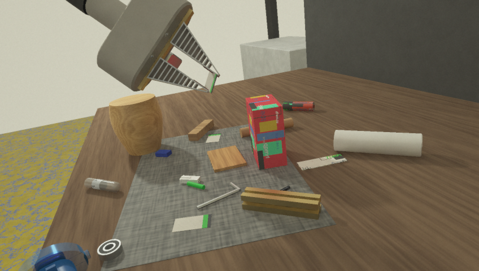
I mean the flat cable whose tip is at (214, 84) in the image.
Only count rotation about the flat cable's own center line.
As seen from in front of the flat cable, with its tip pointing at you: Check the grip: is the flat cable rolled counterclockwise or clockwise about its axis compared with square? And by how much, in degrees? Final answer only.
Counterclockwise, 17.0°

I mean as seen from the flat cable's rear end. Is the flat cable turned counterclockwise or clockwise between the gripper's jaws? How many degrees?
Clockwise, 17.0°

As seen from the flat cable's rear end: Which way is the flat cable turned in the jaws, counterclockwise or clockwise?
Clockwise
